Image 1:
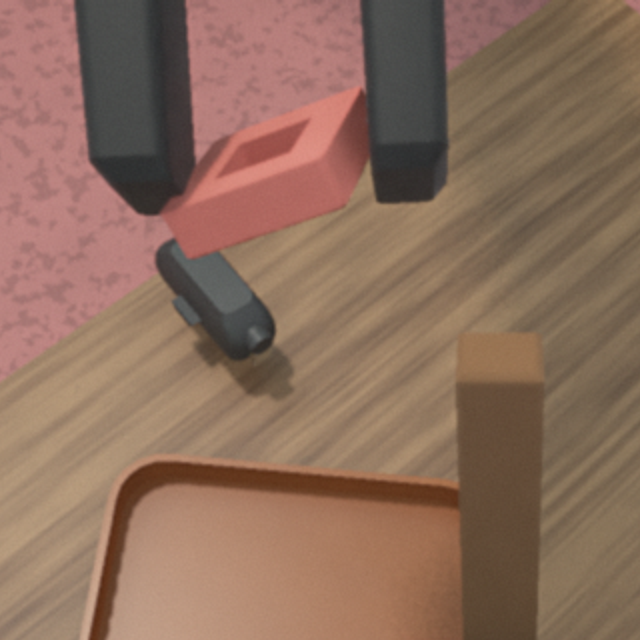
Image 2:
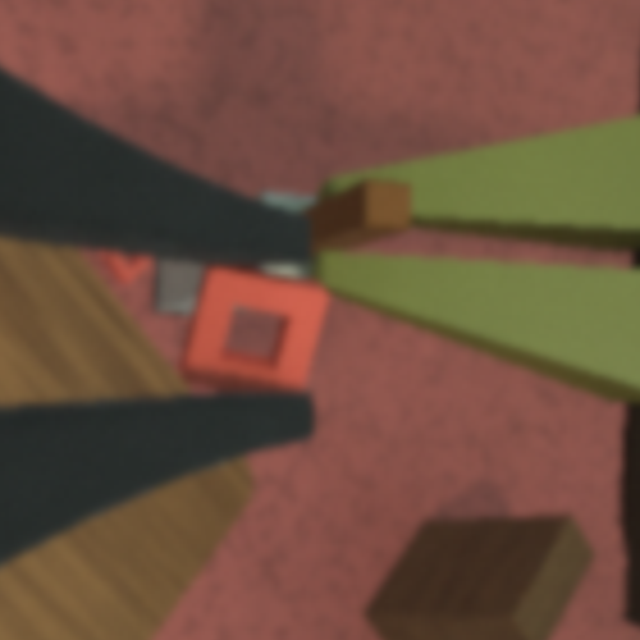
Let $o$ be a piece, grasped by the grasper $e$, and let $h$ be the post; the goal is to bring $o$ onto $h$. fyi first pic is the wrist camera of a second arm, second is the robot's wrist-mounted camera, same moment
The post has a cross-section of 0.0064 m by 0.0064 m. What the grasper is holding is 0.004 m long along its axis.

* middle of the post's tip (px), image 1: [500, 352]
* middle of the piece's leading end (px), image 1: [289, 194]
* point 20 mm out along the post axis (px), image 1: [500, 88]
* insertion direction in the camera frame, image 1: [0.00, 0.77, 0.63]
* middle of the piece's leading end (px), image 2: [250, 326]
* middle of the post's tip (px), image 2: [389, 204]
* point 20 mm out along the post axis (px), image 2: [447, 181]
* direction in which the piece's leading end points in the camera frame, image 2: [-0.24, -0.36, 0.90]
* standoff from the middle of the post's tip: 3.5 mm
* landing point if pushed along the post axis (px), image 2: [243, 327]
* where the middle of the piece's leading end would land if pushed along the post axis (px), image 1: [293, 232]
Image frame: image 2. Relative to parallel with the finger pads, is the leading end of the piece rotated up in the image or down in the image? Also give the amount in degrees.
Hard to tell from this view: probably between 31° up and 0°. I'd look again from closer, or from another side.
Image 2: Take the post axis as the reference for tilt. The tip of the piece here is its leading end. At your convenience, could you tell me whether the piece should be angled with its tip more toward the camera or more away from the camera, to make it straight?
Toward
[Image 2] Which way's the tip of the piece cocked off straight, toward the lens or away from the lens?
Away
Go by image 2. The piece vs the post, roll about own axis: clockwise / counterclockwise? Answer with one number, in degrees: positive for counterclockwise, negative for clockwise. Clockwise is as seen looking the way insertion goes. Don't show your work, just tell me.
-7
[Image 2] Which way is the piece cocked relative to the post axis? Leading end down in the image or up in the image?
up
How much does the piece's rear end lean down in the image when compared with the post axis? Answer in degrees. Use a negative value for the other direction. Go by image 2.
19
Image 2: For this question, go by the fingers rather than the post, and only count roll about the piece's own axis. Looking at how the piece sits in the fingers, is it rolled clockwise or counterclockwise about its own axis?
clockwise
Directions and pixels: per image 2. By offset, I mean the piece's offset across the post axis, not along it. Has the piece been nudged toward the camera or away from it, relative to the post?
Toward it
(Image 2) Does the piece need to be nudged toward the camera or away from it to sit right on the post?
Away from it
